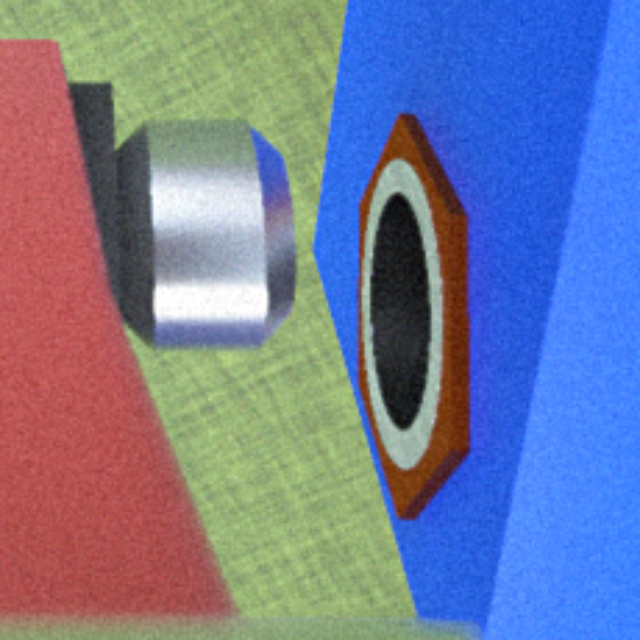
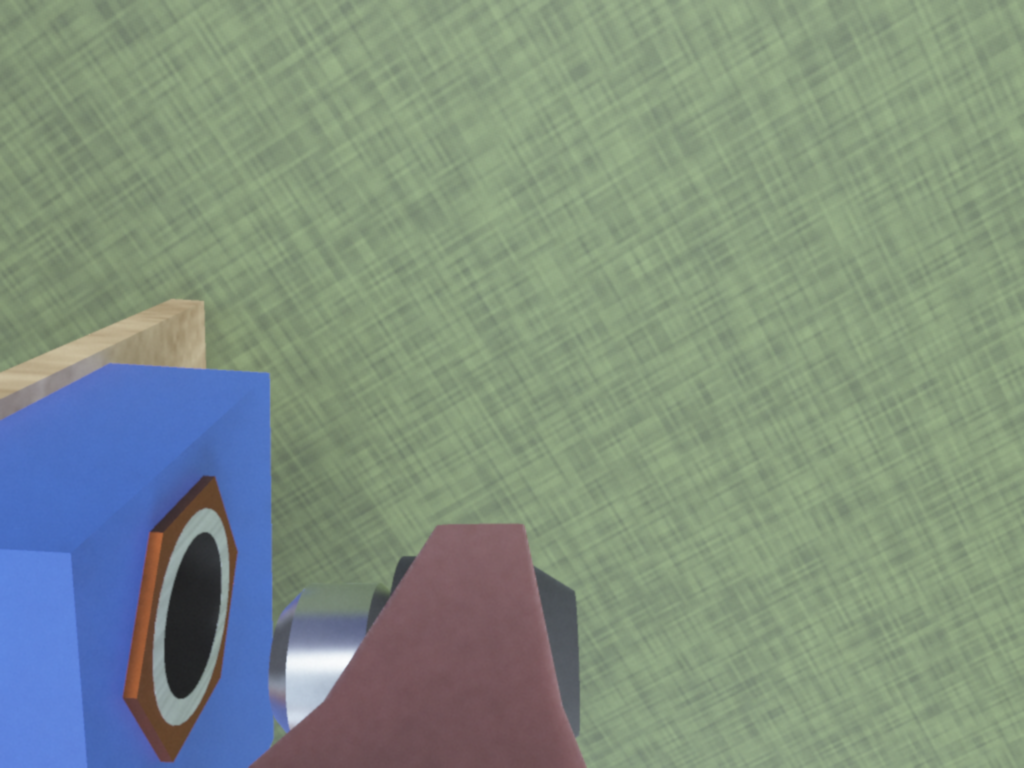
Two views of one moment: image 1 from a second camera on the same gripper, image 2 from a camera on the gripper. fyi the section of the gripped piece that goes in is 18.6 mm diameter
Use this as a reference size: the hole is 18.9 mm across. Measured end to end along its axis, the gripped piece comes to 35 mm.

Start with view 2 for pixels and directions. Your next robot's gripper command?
Tilt the gripped piece's back end 4° toward the bottom of the picture and 4° away from the viewer, pivoting on its tip. Shift the gripped piece 5.1 mm toward the top of the picture and 3.5 mm toward the viewer. Then guide it straight in.
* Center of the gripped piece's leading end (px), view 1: (282, 231)
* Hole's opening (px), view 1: (398, 307)
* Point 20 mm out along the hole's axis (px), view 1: (161, 287)
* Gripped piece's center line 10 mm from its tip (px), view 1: (162, 232)
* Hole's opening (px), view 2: (195, 613)
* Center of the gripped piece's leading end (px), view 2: (285, 663)
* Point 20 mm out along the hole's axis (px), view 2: (366, 623)
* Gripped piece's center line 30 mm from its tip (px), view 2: (537, 661)
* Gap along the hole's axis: 10.5 mm
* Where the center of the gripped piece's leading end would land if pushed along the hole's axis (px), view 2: (197, 658)
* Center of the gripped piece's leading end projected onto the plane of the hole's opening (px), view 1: (407, 242)
